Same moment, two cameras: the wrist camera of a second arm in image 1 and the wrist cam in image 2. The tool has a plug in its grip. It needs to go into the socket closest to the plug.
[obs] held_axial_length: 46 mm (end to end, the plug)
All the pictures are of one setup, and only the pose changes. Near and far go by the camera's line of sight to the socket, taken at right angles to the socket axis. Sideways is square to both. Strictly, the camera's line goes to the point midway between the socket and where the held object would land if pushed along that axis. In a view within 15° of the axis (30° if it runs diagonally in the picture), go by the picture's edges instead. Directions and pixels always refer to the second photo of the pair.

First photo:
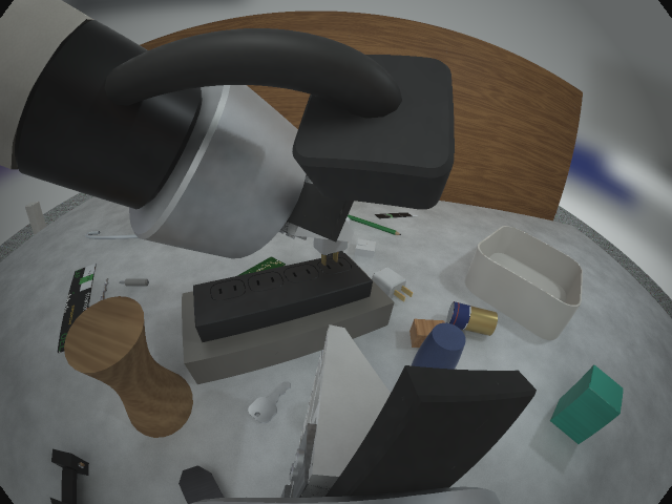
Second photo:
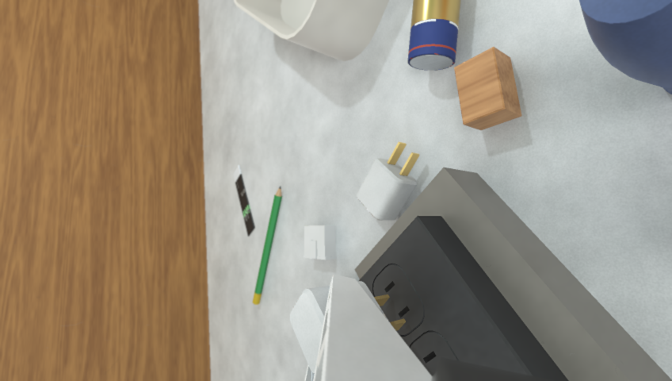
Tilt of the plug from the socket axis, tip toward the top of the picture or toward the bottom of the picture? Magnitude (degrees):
0°

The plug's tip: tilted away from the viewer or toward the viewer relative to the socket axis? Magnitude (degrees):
0°

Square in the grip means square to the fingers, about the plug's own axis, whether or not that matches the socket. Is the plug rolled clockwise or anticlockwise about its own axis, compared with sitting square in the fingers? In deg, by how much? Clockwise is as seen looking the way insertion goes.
20° clockwise

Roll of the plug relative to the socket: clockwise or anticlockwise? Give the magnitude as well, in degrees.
6° anticlockwise
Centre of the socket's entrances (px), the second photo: [396, 299]
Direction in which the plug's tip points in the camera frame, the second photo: [0.78, 0.06, 0.63]

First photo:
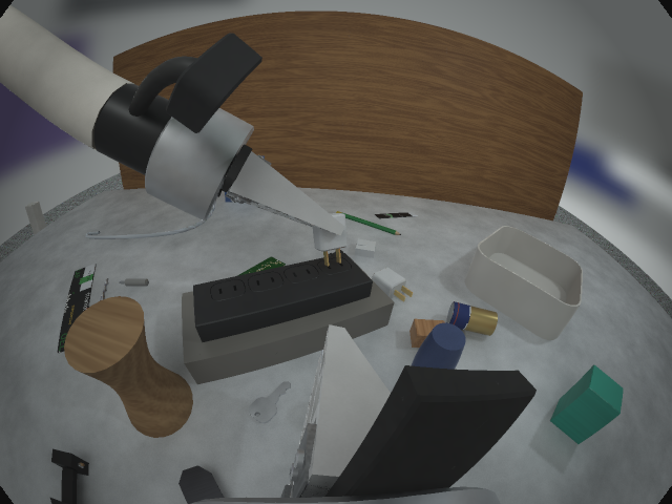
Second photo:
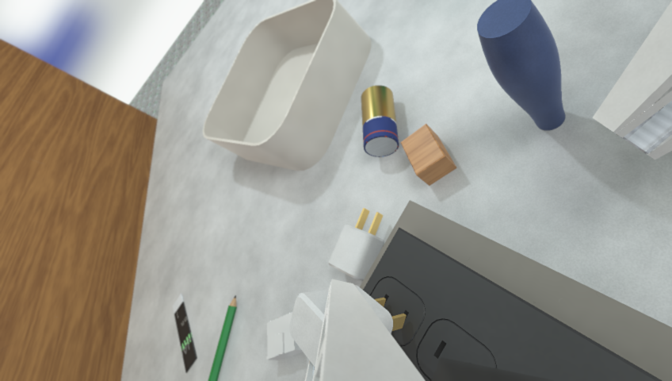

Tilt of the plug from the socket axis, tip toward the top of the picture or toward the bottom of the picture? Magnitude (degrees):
18° up

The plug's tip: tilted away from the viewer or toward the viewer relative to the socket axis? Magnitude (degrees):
8° toward

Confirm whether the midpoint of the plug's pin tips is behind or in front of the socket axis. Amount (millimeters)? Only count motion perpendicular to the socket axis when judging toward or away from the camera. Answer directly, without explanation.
1.2 mm in front

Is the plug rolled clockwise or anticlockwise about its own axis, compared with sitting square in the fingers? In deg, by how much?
2° anticlockwise

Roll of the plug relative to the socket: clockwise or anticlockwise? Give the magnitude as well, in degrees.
1° anticlockwise
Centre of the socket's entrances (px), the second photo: [393, 309]
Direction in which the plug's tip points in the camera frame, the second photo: [0.78, 0.06, 0.63]
